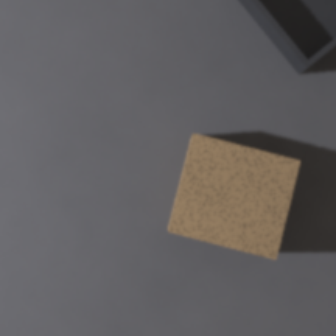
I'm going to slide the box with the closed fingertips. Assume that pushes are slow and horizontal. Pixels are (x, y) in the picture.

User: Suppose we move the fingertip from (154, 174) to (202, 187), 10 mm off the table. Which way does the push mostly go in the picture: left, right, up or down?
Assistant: right

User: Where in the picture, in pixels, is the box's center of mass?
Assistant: (231, 195)

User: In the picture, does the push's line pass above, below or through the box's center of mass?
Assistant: Through it

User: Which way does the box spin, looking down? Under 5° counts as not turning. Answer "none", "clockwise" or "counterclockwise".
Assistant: none
